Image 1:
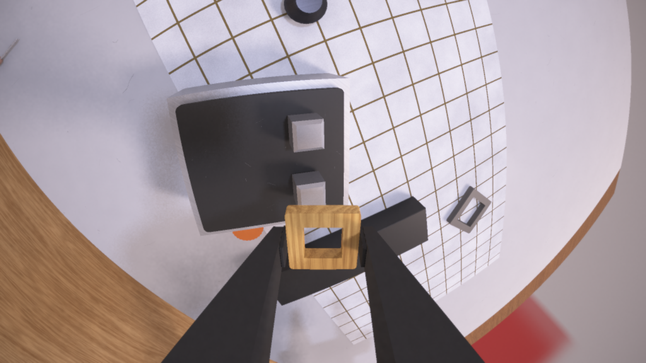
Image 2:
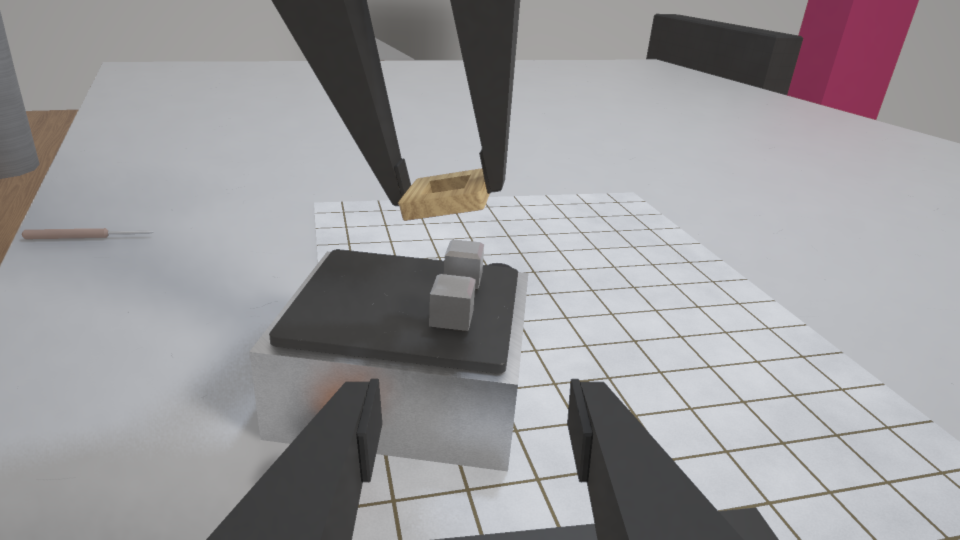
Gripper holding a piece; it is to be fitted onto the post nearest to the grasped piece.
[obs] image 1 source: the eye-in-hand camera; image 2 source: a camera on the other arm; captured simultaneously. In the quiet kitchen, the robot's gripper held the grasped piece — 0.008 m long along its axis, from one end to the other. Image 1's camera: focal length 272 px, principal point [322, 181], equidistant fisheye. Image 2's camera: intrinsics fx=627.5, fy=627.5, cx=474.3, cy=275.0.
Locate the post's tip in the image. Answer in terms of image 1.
[312, 198]
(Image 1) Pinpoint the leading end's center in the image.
[322, 234]
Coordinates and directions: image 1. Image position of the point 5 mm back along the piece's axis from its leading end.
[322, 240]
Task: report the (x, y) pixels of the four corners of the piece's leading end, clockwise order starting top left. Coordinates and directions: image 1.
[286, 204], [359, 204], [354, 259], [291, 259]
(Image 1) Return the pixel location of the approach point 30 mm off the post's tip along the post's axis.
[325, 226]
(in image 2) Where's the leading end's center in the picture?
[450, 201]
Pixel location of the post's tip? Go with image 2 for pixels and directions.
[453, 282]
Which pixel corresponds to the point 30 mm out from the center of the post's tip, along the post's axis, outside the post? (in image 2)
[456, 219]
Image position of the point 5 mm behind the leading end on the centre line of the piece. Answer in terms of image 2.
[447, 190]
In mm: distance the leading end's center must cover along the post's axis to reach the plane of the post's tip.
37.3 mm
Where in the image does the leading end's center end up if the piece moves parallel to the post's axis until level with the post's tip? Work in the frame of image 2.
[446, 280]
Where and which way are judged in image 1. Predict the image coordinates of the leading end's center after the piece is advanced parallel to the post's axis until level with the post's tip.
[306, 197]
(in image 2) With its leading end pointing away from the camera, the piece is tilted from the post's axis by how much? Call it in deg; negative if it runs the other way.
-3
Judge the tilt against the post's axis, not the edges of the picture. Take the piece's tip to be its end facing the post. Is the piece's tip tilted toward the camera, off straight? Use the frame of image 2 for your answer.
Yes.
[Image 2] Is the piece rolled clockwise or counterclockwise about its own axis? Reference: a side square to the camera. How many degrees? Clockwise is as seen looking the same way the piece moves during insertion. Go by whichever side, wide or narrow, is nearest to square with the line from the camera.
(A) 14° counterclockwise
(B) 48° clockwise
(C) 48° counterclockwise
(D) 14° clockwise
D
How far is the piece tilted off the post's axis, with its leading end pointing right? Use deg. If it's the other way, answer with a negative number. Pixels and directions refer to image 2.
15
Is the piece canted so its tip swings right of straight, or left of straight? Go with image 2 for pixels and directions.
Right
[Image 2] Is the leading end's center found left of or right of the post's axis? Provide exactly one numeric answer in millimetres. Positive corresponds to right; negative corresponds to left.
-3.1
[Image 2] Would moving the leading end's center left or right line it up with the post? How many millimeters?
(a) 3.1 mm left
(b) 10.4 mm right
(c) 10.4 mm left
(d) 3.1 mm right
d
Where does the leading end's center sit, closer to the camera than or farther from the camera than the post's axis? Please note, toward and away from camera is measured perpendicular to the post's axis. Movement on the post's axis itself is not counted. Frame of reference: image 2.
Farther
